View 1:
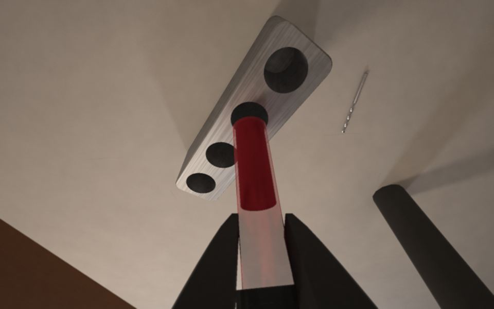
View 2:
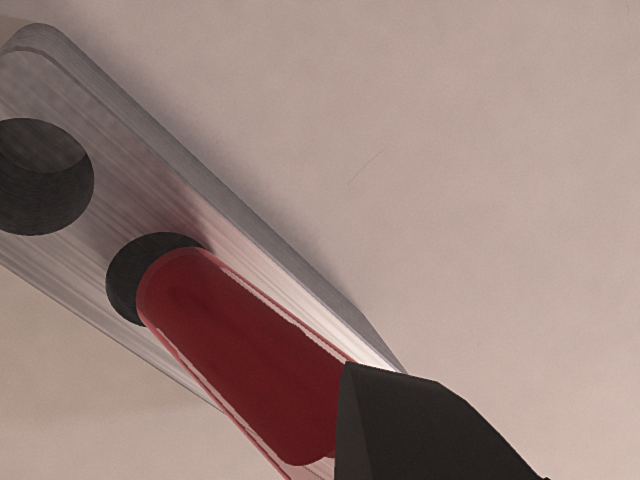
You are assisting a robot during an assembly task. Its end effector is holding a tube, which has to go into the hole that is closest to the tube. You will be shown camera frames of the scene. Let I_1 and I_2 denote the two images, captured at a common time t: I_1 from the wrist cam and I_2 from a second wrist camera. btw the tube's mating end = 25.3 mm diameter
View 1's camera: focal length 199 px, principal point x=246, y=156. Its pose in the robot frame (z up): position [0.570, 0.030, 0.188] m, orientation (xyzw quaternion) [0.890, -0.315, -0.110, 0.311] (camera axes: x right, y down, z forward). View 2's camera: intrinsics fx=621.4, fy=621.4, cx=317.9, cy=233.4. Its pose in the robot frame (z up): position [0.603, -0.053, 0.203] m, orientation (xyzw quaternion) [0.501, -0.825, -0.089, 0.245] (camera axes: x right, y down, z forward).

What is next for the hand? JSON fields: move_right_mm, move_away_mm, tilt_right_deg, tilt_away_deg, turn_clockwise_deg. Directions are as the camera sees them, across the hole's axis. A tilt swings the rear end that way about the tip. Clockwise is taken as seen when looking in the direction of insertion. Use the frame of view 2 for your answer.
{"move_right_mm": -4.0, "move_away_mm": -1.7, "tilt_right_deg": -18, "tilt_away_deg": -2, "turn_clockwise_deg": 0}
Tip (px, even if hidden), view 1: x=249, y=127
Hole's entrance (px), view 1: x=249, y=119
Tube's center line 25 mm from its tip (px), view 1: x=252, y=154
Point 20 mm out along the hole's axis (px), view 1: x=249, y=133
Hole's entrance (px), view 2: x=162, y=281
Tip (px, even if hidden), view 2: x=180, y=290
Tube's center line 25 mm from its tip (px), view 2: x=227, y=332
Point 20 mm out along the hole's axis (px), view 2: x=170, y=319
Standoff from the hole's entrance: 4 mm
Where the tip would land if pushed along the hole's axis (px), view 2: x=178, y=283
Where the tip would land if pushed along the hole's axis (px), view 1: x=249, y=124
